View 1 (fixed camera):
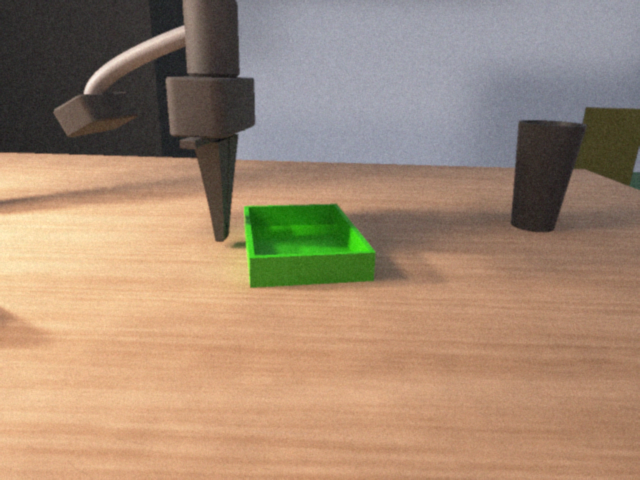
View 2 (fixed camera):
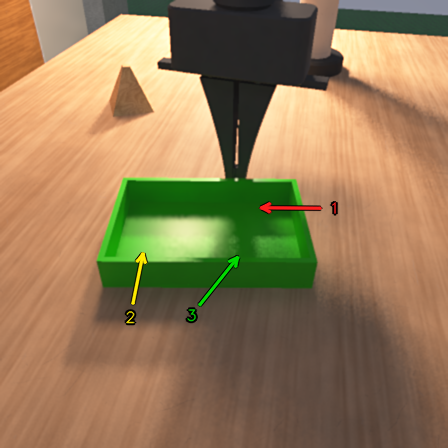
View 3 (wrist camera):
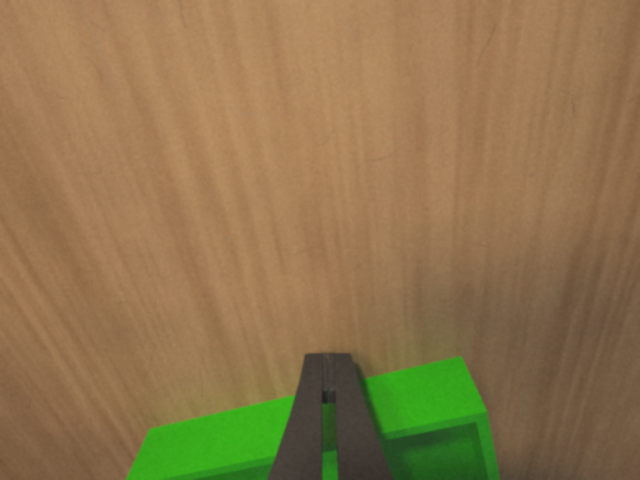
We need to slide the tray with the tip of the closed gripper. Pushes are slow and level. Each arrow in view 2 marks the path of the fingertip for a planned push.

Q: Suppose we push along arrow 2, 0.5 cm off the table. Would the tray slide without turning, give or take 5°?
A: No.
